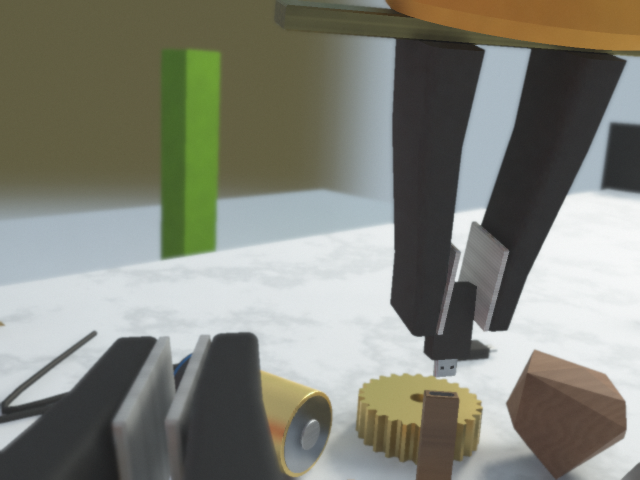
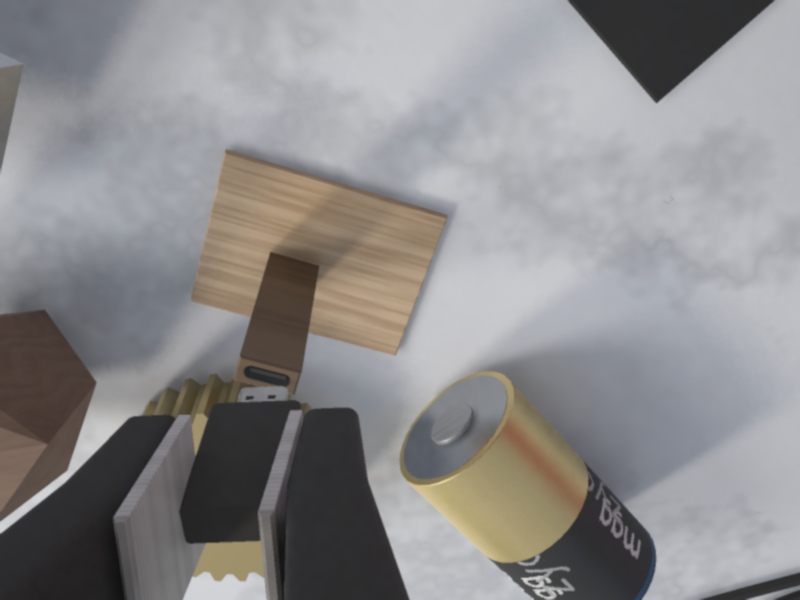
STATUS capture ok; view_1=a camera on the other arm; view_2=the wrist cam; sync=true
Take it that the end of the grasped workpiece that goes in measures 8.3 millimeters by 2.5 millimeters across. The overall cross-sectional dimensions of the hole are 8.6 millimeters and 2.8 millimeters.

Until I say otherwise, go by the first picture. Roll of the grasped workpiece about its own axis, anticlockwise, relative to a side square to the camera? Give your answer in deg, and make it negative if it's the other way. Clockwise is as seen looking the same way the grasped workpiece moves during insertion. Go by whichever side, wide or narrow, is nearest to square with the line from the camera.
30
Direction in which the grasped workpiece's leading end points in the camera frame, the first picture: [-0.05, 0.97, 0.22]

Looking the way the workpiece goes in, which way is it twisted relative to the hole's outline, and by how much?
Counterclockwise, 20°

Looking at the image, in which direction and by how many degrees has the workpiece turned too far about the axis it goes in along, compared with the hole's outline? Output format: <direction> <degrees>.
counterclockwise 20
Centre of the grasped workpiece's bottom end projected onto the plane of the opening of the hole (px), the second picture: (269, 367)
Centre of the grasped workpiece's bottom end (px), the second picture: (264, 392)

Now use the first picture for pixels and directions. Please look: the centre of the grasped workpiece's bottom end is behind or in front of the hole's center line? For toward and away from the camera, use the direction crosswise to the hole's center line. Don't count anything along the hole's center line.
In front

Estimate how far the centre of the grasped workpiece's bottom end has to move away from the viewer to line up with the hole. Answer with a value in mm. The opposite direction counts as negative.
2
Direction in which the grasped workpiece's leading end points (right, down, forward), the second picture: [-0.01, -0.48, 0.88]
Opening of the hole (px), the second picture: (267, 376)
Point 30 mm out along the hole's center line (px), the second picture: (241, 489)

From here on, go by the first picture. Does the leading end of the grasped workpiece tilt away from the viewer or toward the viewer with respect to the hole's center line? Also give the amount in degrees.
0°
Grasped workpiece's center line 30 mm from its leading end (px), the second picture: (235, 517)
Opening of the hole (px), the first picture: (441, 394)
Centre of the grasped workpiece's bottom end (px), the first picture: (444, 375)
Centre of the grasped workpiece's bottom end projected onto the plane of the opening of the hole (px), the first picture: (442, 396)
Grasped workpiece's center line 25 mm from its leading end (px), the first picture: (451, 303)
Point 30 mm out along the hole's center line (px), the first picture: (450, 309)

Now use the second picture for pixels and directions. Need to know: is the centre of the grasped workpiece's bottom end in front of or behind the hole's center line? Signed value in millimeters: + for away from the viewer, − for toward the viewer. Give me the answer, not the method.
-2
